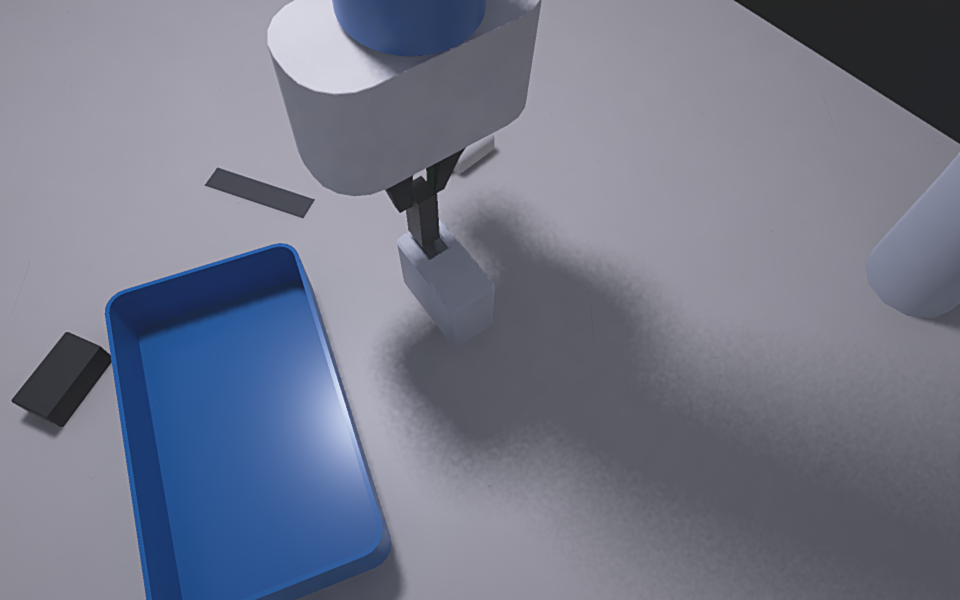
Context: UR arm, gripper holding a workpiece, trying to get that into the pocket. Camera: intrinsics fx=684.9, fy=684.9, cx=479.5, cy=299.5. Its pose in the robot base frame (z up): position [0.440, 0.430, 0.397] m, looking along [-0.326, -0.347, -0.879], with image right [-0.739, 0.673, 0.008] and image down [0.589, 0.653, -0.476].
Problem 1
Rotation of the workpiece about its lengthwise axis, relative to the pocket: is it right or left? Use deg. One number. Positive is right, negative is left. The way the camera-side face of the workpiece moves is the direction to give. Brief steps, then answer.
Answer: Across its tip, its midline runs from (415, 239) to (432, 229)
Matched to the pocket, that would run from (415, 239) to (432, 229)
So it's rolled about 0°
Answer: 0
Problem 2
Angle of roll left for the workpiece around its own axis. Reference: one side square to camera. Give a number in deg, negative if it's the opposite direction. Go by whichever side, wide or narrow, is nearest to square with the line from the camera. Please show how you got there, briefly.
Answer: Across its tip, its midline runs from (415, 239) to (432, 229)
Square to the camera, that would run from (413, 235) to (434, 233)
So it's rolled about 29° right
Answer: -29
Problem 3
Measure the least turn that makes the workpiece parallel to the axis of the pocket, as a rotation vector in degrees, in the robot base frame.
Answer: [0, 1, 0]
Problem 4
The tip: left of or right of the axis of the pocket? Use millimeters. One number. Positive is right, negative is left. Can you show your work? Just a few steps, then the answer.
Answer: Tip at (424, 234), pocket at (431, 242)
Gap along the axis ≈ 3.8 mm
Pushed straight in, it lands at (424, 237)
Its miss has a component of 6.1 px left
Scale that way ≈ 1.65 px/mm
Offset = 6.1 / 1.65 = 3.7 mm
Answer: -3.7
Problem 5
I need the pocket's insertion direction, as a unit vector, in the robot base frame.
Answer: [0.00, 0.00, -1.00]
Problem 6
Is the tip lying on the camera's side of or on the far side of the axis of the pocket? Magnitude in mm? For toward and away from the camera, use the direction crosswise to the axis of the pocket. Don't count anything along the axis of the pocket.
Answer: far side, 4.1 mm
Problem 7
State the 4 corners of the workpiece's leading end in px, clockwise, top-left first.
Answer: (408, 230), (425, 220), (439, 238), (422, 248)
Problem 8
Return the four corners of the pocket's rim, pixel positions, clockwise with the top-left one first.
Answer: (413, 238), (432, 227), (449, 246), (429, 258)
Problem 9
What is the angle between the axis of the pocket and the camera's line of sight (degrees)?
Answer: 33 degrees
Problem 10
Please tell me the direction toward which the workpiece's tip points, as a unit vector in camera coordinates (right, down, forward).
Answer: [-0.02, 0.48, 0.88]
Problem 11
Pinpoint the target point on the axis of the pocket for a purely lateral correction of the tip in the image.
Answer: (430, 239)
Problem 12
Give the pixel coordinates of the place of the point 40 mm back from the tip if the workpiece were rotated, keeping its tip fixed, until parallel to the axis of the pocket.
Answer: (419, 193)
